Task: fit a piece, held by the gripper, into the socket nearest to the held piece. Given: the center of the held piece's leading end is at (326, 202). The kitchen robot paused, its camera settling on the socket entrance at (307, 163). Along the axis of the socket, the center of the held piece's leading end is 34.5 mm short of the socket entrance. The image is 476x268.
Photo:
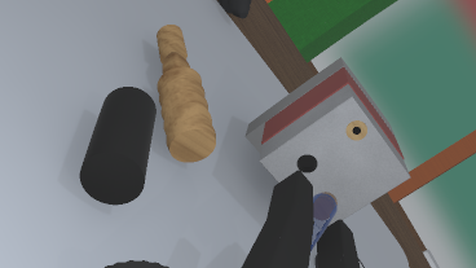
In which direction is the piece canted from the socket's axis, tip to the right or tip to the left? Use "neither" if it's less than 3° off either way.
Right

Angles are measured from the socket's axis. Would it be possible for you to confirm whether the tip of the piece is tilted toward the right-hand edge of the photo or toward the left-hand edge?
It is tilted toward the right-hand edge.

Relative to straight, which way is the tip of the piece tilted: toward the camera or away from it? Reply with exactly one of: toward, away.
away
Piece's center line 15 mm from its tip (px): (317, 214)
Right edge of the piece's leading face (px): (337, 202)
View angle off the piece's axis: 21°
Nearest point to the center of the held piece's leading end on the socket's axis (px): (307, 202)
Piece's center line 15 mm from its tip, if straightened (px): (328, 223)
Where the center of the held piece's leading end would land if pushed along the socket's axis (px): (323, 164)
